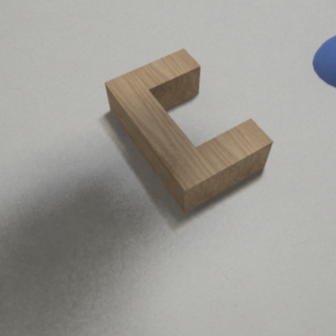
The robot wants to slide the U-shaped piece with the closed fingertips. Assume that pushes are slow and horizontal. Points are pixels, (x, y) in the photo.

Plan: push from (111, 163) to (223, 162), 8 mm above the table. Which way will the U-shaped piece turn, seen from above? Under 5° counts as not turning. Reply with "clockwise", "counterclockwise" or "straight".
counterclockwise
